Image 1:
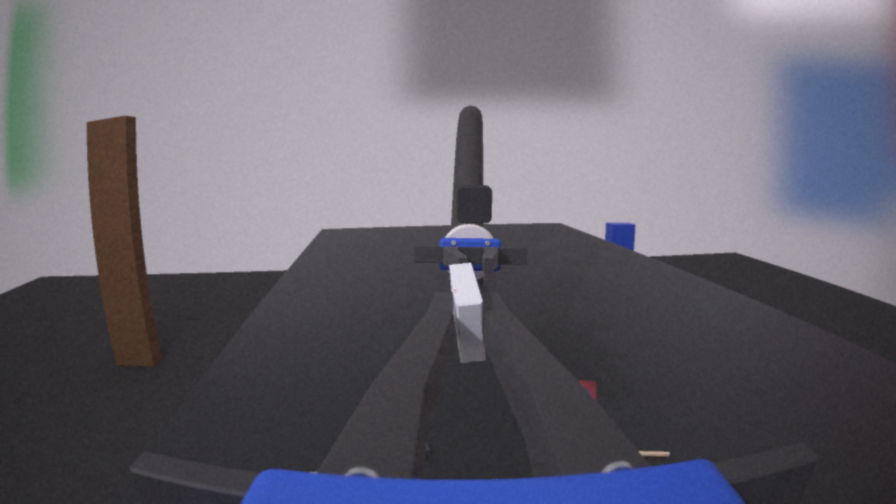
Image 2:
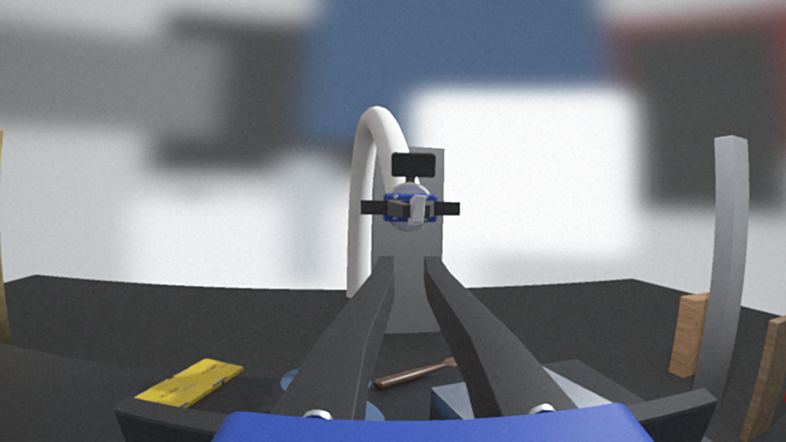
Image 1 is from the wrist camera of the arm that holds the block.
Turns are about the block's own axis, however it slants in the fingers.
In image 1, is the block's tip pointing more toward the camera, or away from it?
Away

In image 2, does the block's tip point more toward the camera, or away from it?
Toward

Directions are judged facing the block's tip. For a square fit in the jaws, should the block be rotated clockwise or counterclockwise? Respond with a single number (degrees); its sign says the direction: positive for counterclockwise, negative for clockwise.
5
